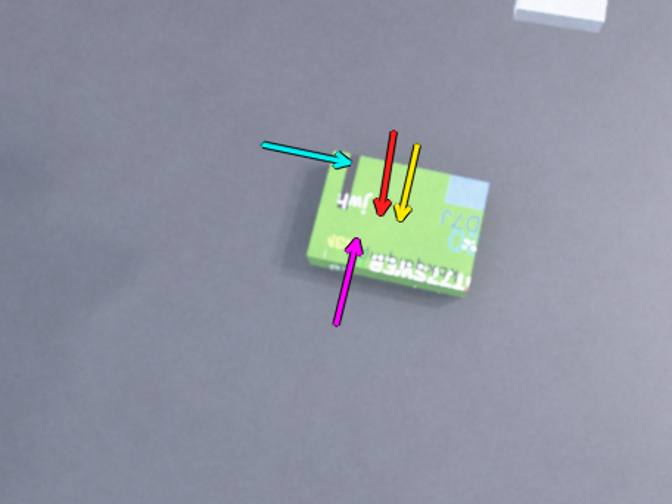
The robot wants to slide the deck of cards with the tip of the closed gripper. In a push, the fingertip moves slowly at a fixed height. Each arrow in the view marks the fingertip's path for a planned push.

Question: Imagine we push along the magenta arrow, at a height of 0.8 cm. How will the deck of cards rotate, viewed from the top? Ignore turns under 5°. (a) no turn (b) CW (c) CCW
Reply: b
